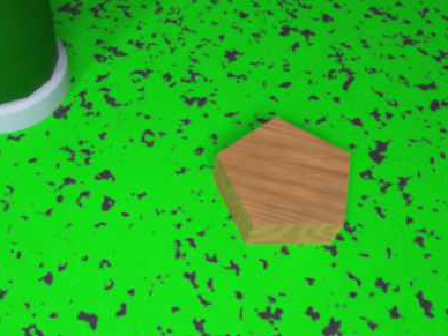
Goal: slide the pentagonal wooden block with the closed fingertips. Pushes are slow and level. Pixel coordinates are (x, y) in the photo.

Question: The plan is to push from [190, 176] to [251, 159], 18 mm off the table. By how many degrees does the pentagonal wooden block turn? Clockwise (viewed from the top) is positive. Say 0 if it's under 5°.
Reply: 21
